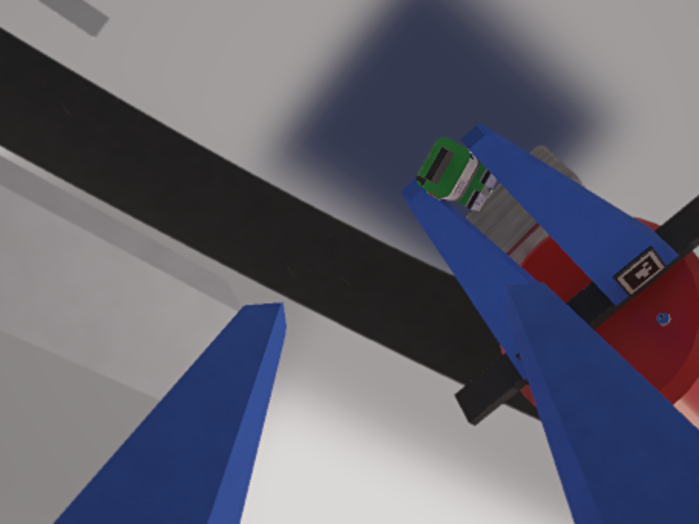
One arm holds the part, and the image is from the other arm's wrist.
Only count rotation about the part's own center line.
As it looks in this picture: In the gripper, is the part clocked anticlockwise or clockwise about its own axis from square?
anticlockwise

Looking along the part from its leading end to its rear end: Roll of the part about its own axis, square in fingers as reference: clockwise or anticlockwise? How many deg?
anticlockwise, 19.7°

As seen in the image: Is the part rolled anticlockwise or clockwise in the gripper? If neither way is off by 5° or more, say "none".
anticlockwise

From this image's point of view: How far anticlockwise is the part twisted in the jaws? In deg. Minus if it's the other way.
19.7
